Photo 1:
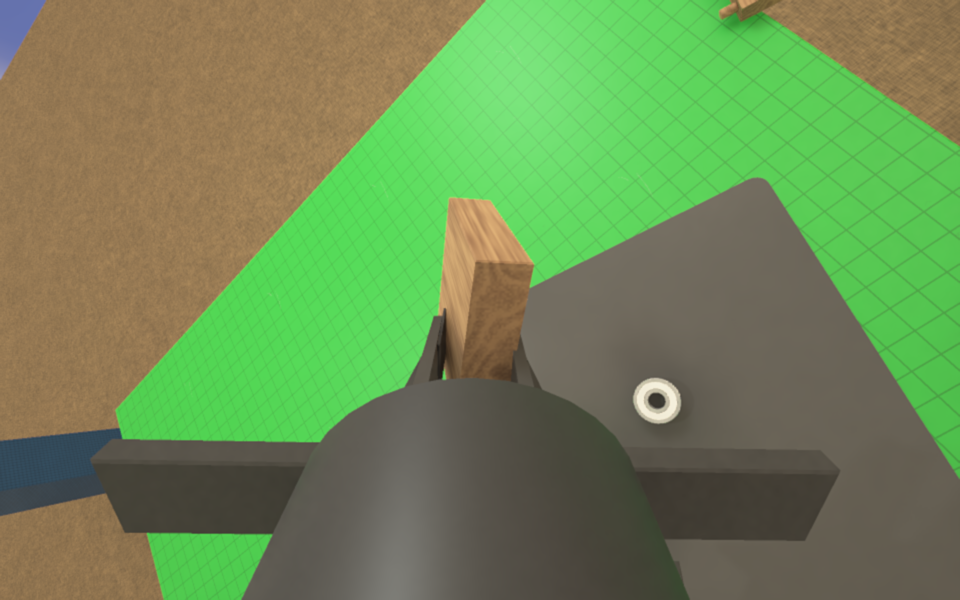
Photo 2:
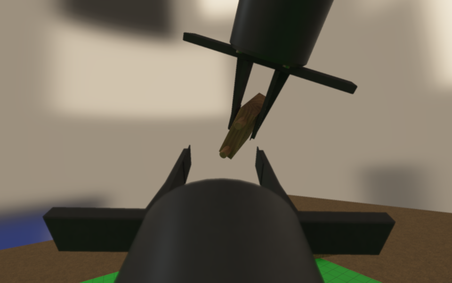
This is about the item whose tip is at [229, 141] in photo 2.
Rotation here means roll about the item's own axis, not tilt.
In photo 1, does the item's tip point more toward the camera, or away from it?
away
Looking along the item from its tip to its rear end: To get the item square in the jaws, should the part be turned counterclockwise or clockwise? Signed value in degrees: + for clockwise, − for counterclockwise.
-11
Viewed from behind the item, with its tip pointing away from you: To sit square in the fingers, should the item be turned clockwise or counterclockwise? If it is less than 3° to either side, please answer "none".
clockwise
